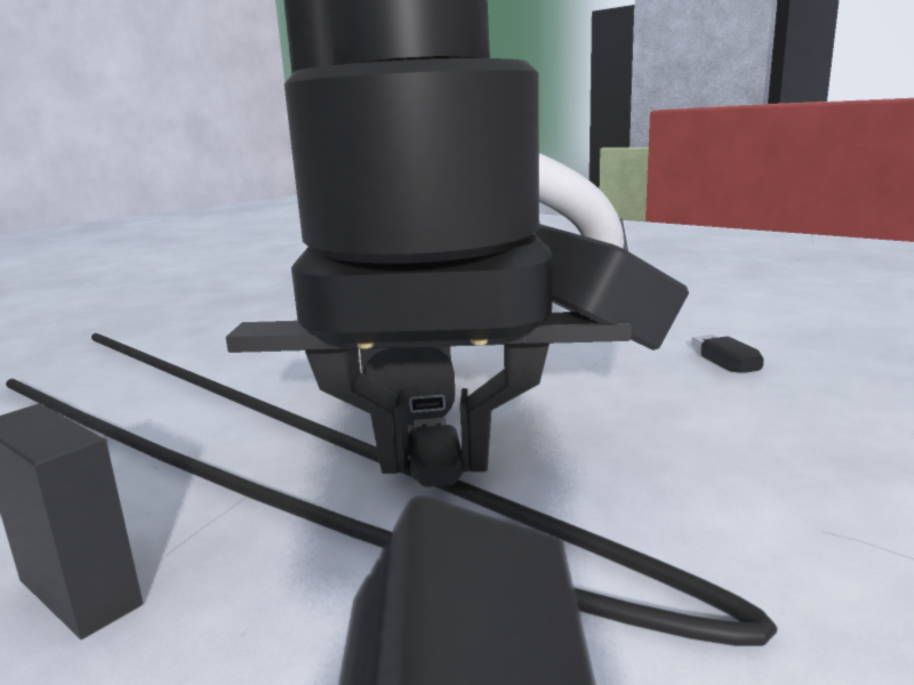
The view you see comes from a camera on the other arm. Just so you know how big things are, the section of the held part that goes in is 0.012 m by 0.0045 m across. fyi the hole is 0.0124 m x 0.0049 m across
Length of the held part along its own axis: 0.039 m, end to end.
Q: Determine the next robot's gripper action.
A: It's lined up and straight, so slide it straight in.
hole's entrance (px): (427, 403)
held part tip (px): (430, 423)
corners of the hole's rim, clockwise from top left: (411, 399), (442, 396), (443, 407), (412, 410)
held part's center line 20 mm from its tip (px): (434, 448)
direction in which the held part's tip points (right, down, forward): [-0.10, -0.31, 0.95]
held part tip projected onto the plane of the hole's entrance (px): (427, 403)
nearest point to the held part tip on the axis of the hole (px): (431, 423)
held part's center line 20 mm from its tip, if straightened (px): (434, 448)
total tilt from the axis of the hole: 0°
